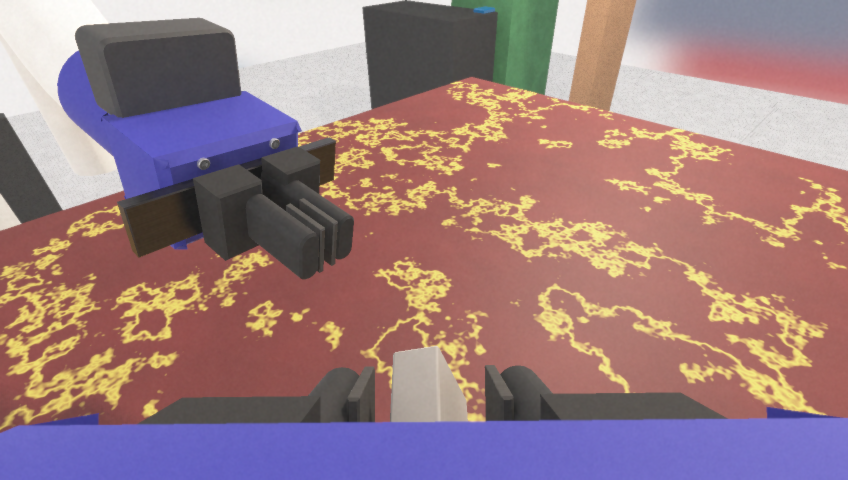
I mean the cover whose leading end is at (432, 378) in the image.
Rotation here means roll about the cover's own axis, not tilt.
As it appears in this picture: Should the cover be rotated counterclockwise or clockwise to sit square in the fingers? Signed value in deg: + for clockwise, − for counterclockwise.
15
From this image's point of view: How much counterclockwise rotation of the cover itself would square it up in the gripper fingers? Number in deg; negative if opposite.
-15
